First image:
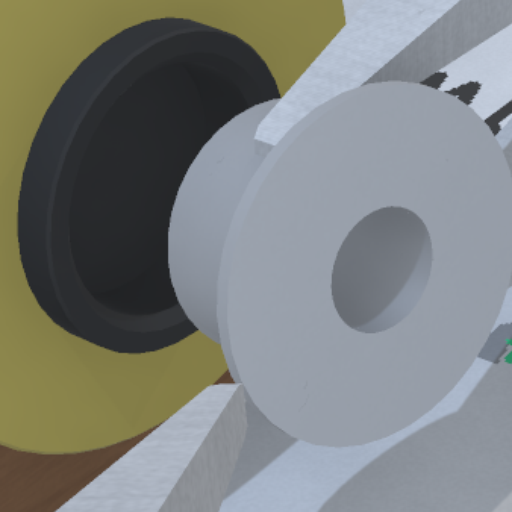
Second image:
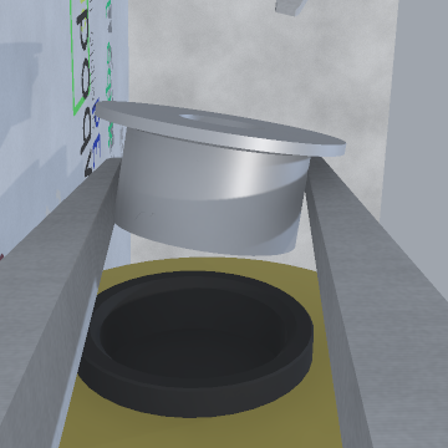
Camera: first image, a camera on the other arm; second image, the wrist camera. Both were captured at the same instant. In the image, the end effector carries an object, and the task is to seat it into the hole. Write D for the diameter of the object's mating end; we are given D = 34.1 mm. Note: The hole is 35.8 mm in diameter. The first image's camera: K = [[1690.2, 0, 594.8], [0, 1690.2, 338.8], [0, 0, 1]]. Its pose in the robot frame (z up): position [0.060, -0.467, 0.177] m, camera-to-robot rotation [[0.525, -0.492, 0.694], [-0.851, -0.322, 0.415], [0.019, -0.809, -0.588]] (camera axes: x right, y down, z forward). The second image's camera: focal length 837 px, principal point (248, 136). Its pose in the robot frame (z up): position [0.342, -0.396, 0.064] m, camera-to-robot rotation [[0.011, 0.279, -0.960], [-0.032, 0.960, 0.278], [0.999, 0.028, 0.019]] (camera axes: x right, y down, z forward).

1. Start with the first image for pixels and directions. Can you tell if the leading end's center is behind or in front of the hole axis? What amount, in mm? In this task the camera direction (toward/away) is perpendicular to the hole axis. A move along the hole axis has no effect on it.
in front, 2 mm

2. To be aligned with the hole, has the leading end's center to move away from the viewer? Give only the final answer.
yes
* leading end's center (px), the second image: (204, 230)

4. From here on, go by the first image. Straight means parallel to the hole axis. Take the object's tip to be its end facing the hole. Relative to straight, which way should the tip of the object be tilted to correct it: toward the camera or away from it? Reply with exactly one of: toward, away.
toward

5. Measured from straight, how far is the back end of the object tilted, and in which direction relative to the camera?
13°, toward the camera
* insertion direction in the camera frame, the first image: [-0.85, -0.32, 0.42]
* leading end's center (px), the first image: (279, 226)

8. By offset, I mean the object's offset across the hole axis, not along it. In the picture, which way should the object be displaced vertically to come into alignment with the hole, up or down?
Down

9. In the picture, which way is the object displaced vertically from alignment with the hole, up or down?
Up
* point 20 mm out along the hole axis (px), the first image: (293, 238)
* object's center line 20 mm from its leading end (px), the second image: (221, 124)
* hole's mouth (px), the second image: (194, 321)
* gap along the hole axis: 18 mm
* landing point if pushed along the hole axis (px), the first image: (173, 186)
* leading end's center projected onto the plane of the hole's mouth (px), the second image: (203, 320)
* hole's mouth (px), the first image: (178, 194)
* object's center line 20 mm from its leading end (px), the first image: (380, 269)
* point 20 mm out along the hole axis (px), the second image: (195, 224)

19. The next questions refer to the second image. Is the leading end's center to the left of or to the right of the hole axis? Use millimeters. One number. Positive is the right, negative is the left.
+2
